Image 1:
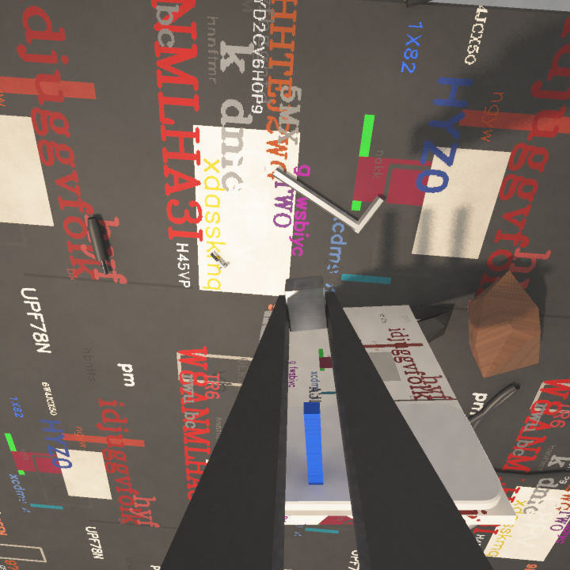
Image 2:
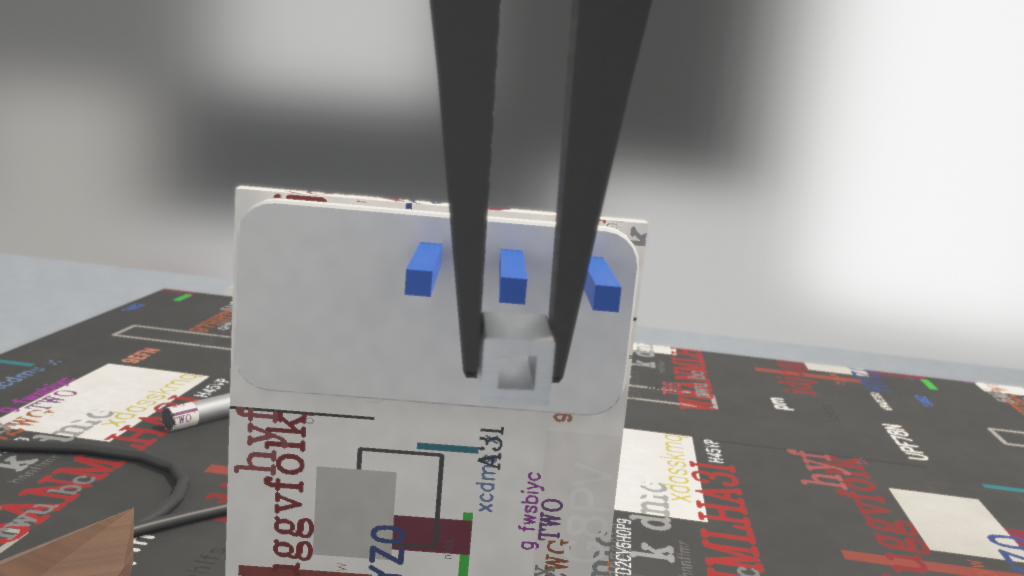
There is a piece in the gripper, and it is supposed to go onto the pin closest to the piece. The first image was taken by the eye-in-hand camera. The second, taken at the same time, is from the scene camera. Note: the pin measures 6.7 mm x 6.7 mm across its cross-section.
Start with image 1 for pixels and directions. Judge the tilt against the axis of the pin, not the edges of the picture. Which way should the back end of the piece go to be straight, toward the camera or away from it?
Toward the camera, by 6°.
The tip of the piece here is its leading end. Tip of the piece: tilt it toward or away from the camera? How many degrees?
Away, 6°
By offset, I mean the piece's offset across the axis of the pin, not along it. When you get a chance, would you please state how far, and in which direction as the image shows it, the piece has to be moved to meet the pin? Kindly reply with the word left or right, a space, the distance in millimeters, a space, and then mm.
left 1 mm
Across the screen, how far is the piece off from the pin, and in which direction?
1 mm to the right
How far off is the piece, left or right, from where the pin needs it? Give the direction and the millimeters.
1 mm right
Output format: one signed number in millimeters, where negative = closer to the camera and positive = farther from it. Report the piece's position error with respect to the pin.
3
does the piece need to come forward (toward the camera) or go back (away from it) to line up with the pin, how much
forward, 3 mm
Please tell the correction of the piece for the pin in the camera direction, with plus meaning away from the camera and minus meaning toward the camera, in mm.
-3 mm
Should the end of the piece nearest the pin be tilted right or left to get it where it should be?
left
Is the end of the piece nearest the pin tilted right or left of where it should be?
right
